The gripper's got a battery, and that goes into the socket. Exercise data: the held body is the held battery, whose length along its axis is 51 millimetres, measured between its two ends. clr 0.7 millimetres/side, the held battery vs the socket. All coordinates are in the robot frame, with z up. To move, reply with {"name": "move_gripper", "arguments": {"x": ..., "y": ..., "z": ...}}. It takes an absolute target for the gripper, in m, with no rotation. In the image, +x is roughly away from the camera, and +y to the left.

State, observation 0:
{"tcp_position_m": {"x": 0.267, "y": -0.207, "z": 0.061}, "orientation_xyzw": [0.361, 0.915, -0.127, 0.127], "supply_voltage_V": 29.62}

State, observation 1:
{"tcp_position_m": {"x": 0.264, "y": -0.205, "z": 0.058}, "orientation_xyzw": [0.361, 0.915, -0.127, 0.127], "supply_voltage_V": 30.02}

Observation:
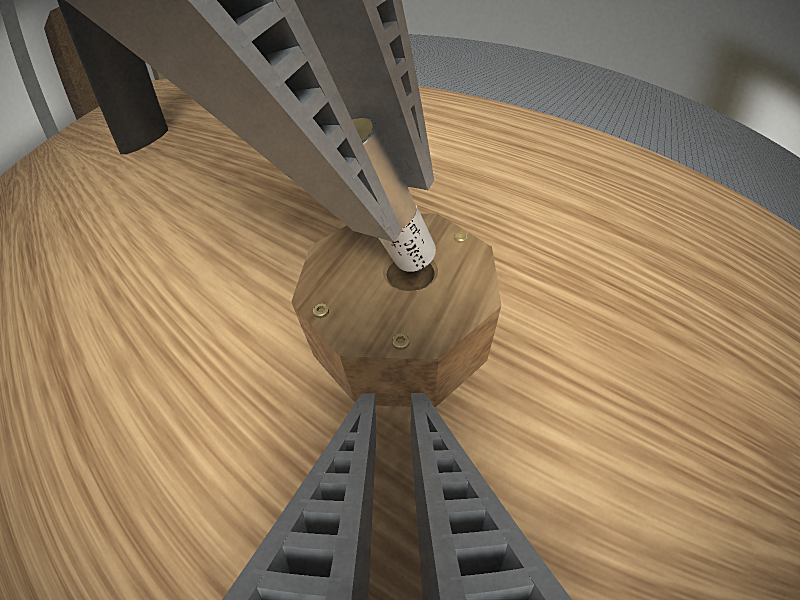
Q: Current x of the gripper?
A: 0.264
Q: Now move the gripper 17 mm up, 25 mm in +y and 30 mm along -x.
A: {"name": "move_gripper", "arguments": {"x": 0.234, "y": -0.180, "z": 0.075}}
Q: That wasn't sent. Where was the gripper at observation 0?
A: {"x": 0.267, "y": -0.207, "z": 0.061}
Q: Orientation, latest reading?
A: [0.361, 0.915, -0.127, 0.127]
